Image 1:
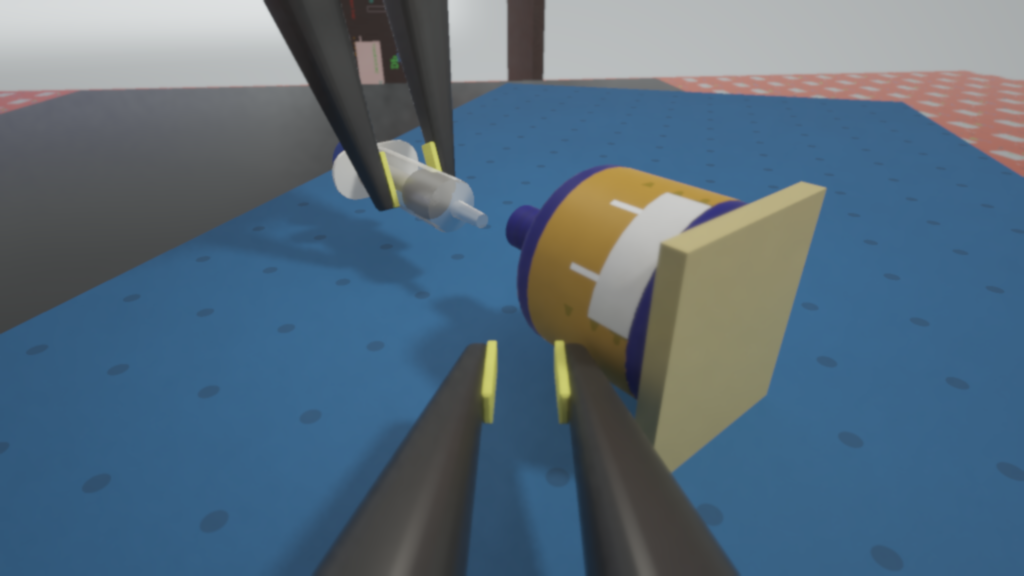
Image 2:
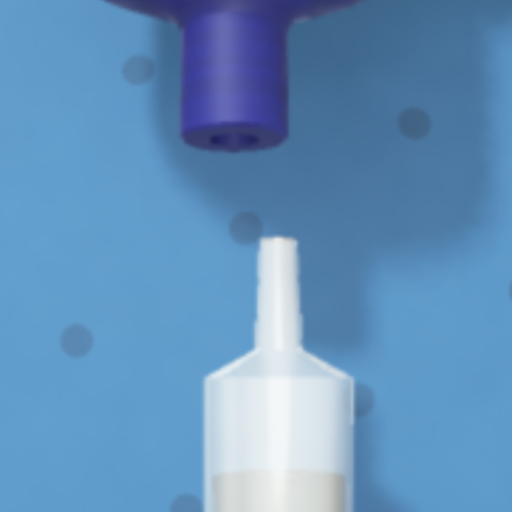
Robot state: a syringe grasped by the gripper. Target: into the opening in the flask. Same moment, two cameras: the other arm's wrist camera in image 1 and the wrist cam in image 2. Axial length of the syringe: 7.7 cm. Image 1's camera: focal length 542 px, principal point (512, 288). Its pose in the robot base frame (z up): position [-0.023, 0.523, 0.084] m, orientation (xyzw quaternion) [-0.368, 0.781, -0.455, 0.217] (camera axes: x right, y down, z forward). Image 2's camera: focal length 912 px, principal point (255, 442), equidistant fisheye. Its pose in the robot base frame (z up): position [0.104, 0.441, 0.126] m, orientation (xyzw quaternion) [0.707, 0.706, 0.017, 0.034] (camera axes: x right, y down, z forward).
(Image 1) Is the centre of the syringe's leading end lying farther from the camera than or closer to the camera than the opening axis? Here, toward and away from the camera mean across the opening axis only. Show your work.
Image 1: tip at (482, 221), opening at (521, 226)
Image 2: tip at (278, 241), opening at (234, 139)
Let g be the gap along the axis, d the offset away from image 1's camera, and s the offset downward in image 1
s ≈ 3.4 mm
In image 1 it looks 10.4 mm out along the axis: 0.71 g - 0.7 d + 0.01 s = 10.4
In image 2 it looks 10.9 mm out along the axis: 0.97 g + 0.15 d + 0.21 s = 10.9
Solving: g = 11.1 mm, d = -3.6 mm
Answer: Closer
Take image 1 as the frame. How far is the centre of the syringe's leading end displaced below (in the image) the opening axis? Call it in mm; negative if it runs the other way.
3.4
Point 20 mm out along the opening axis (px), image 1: (477, 205)
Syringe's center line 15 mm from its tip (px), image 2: (278, 379)
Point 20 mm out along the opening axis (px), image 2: (234, 322)
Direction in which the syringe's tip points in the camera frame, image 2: [0.00, -1.00, -0.07]
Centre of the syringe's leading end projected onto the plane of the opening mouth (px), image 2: (278, 141)
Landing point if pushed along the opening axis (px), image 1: (507, 233)
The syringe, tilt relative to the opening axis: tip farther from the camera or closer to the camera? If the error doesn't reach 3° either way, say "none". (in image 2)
none
